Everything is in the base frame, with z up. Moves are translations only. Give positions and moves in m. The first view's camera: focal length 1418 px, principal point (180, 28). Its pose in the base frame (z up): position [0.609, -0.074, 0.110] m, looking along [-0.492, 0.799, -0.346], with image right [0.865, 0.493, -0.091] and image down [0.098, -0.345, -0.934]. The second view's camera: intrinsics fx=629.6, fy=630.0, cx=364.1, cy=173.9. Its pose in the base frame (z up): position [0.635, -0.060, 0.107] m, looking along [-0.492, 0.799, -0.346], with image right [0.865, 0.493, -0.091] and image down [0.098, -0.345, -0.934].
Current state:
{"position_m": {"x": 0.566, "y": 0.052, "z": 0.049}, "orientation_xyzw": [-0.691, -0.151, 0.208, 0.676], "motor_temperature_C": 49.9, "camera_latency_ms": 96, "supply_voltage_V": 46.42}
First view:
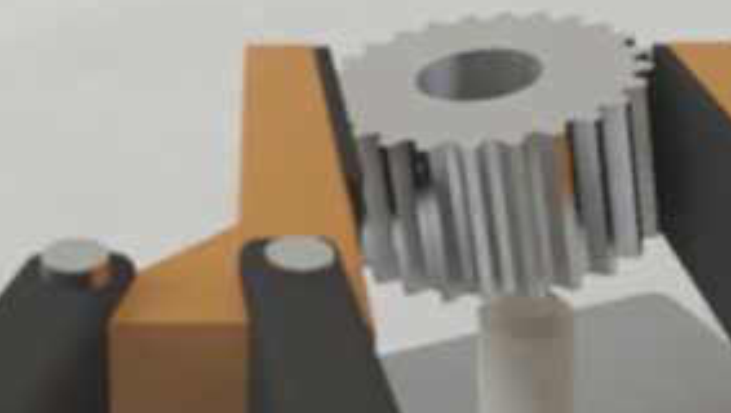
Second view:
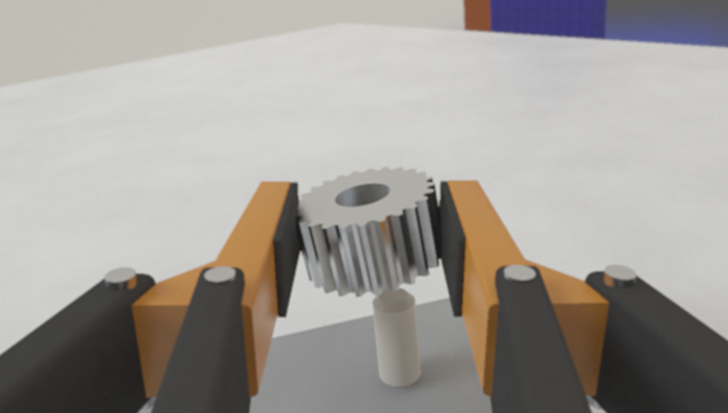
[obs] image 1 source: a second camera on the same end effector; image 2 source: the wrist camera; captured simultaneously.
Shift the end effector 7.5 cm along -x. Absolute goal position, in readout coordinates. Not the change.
{"x": 0.491, "y": 0.052, "z": 0.049}
